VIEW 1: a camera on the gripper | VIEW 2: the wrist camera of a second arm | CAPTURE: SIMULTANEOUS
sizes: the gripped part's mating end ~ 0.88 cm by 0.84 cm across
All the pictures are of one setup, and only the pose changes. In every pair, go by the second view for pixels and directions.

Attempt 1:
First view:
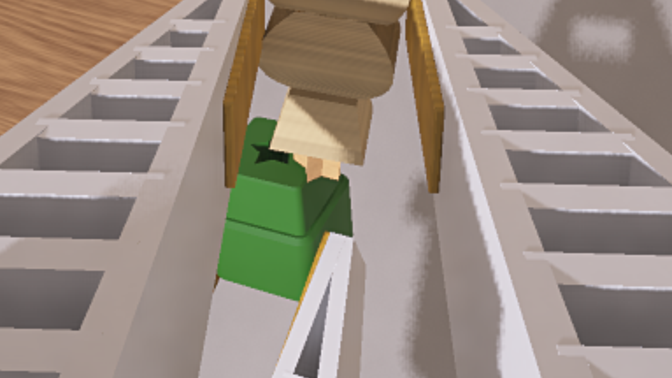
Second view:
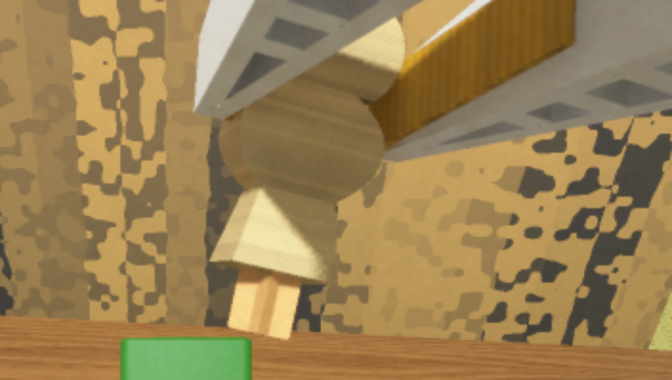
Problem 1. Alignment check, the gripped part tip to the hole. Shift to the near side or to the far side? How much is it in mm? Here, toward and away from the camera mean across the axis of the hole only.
2 mm to the far side
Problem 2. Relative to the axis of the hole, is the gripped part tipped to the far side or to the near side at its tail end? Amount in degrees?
8° to the near side
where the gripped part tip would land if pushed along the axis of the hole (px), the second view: [258, 342]

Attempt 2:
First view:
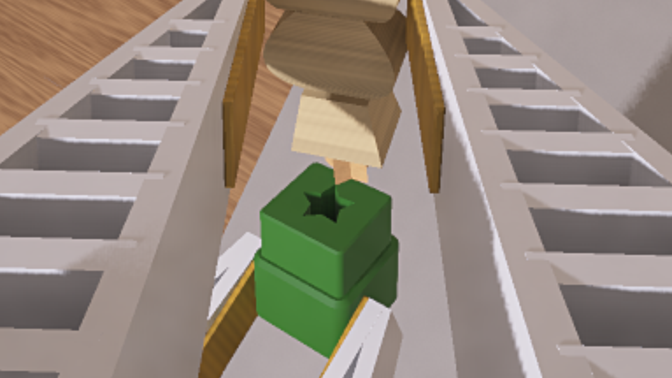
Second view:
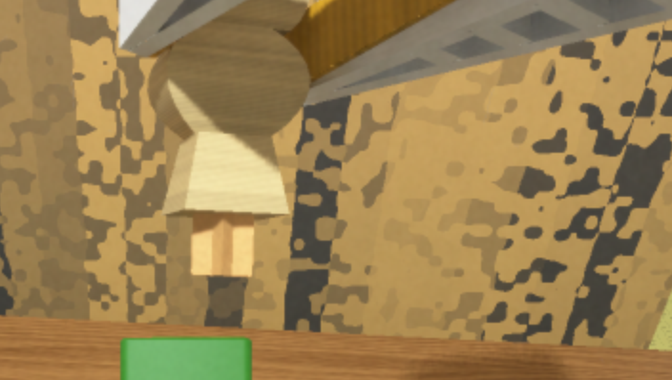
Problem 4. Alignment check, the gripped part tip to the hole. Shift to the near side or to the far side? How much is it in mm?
0 mm
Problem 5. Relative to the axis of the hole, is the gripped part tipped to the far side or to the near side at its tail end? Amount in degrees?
10° to the near side
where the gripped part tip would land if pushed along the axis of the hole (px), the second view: [221, 344]

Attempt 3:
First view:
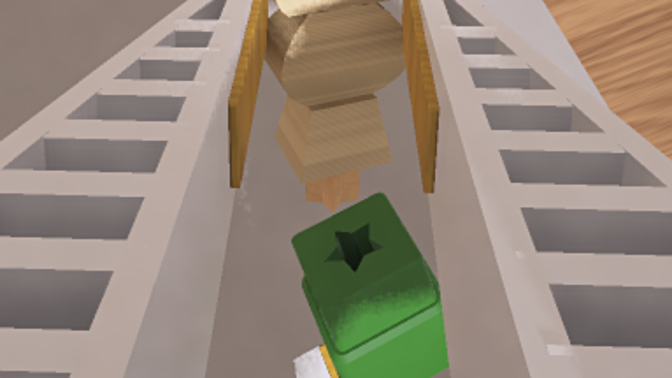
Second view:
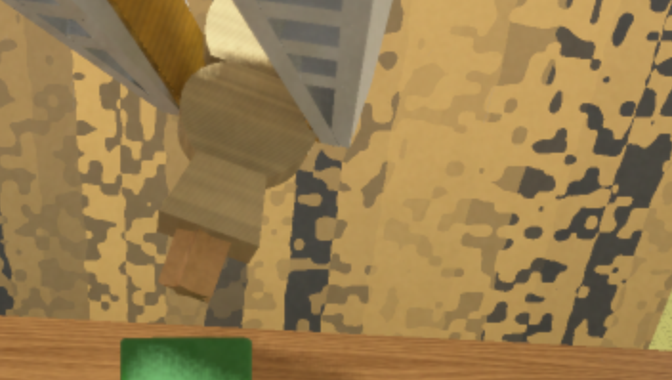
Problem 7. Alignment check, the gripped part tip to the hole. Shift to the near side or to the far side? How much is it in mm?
4 mm to the near side
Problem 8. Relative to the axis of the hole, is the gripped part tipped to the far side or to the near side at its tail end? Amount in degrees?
1° to the far side
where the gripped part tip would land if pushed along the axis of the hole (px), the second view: [186, 347]

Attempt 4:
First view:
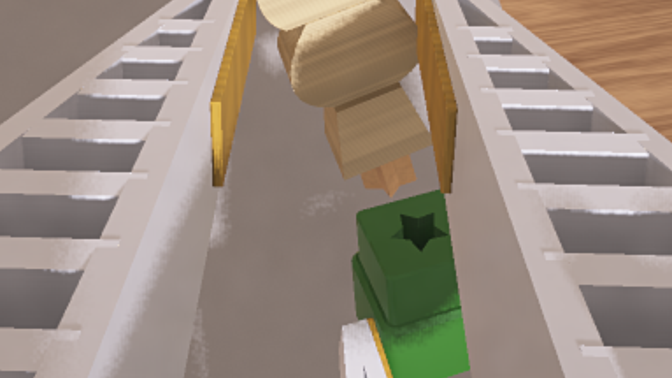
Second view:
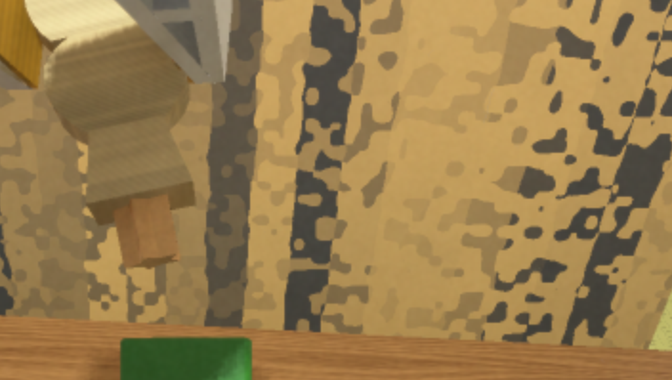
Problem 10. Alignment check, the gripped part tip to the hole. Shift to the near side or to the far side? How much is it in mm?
0 mm
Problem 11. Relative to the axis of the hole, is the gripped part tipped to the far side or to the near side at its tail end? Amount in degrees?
0°
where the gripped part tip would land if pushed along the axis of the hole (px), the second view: [155, 344]

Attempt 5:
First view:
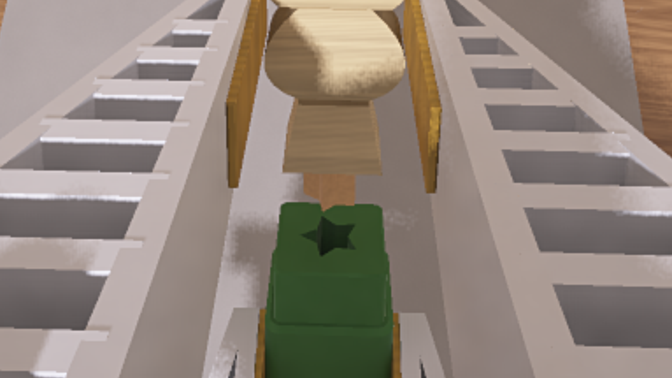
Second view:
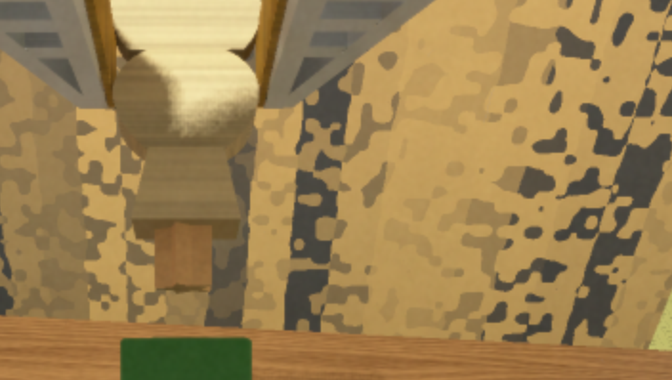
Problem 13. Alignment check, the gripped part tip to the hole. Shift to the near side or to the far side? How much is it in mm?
0 mm
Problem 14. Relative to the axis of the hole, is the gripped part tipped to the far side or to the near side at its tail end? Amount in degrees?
0°
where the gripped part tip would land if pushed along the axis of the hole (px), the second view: [186, 344]
